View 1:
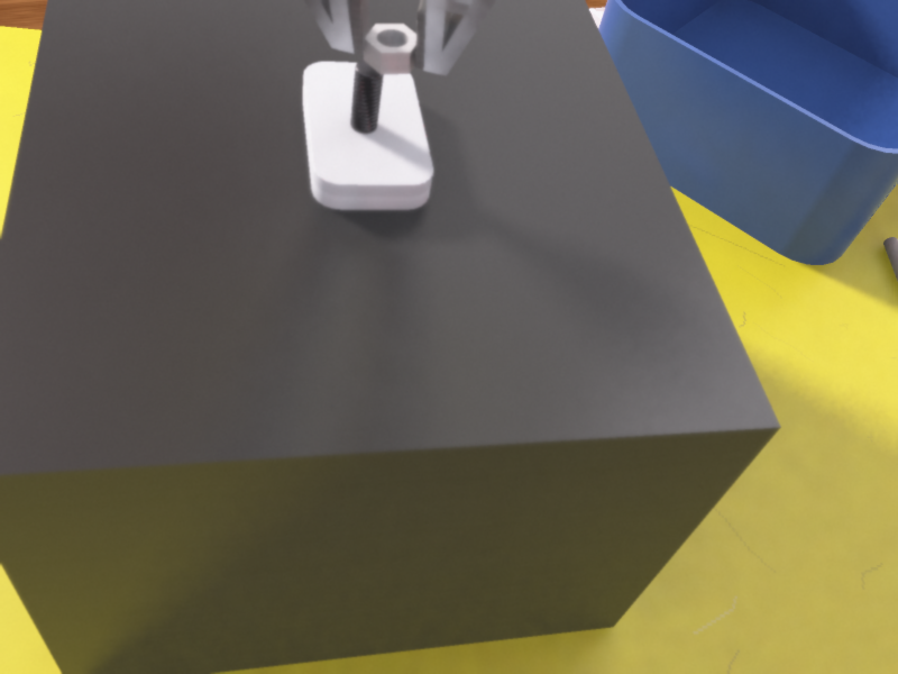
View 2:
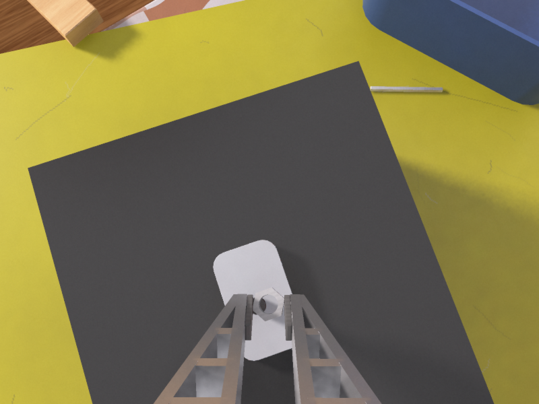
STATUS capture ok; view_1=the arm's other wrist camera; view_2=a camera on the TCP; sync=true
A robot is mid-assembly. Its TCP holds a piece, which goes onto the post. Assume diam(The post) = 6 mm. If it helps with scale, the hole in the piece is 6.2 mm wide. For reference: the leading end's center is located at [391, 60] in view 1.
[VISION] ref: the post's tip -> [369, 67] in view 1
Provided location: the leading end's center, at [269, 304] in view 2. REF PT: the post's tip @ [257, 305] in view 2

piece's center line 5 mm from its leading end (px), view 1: [392, 38]
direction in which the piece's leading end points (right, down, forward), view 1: [-0.10, 0.63, 0.77]
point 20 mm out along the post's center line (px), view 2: [256, 307]
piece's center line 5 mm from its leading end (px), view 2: [268, 304]
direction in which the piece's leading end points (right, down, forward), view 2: [0.06, 0.16, 0.98]
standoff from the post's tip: 2.2 mm
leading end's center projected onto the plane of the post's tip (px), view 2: [269, 303]
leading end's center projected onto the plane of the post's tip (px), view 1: [390, 70]
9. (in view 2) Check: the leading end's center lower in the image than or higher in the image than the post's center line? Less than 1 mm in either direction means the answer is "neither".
neither
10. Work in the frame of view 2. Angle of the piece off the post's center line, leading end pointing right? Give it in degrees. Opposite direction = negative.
3.8
